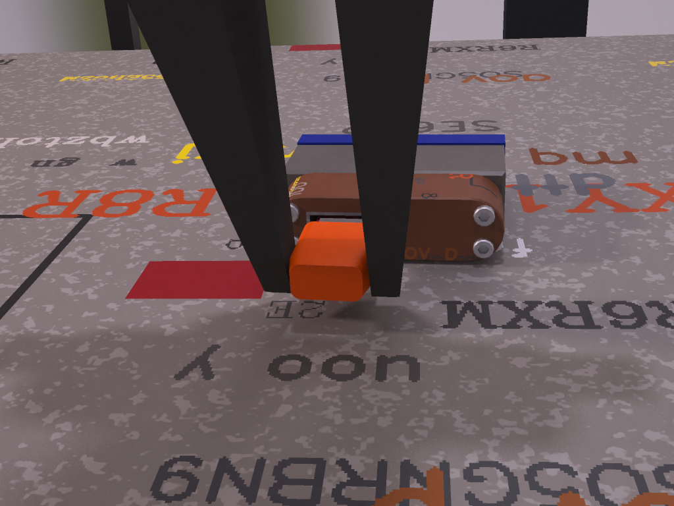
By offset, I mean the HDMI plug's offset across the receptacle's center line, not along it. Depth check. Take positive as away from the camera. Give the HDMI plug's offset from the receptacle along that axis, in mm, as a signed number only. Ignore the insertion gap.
-3.7
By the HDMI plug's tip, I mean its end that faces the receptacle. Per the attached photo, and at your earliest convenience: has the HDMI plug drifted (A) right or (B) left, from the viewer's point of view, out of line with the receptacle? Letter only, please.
A
